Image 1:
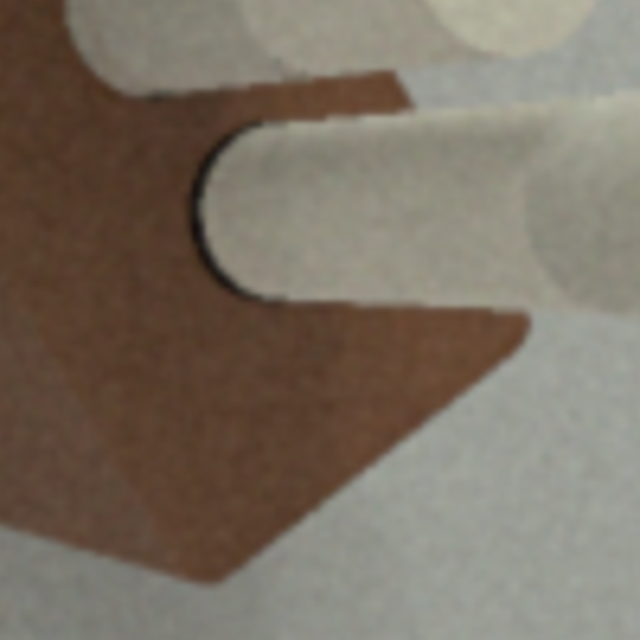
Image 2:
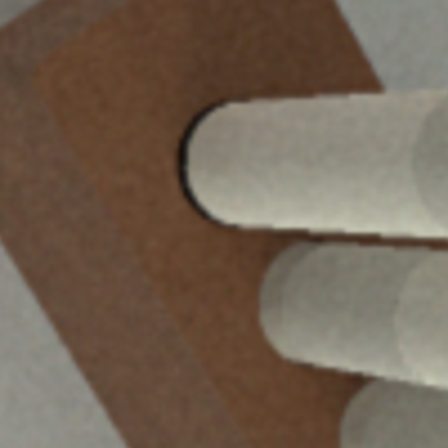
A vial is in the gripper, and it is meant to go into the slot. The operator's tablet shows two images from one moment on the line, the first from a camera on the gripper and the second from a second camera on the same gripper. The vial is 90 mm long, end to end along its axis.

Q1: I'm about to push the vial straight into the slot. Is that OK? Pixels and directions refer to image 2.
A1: Yes. It's lined up and straight, so slide it straight in.
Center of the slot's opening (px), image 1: (270, 212)
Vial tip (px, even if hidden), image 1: (275, 211)
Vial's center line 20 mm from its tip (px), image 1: (409, 208)
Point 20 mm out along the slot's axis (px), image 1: (403, 211)
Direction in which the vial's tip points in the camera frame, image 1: [-0.42, 0.03, 0.91]
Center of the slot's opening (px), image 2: (233, 163)
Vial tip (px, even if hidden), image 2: (237, 163)
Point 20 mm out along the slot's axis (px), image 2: (327, 161)
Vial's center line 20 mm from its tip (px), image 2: (331, 163)
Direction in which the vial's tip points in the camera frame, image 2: [-0.42, 0.03, 0.91]
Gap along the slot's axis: 0.09 cm
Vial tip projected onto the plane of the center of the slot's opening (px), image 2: (234, 163)
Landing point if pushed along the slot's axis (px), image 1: (270, 211)
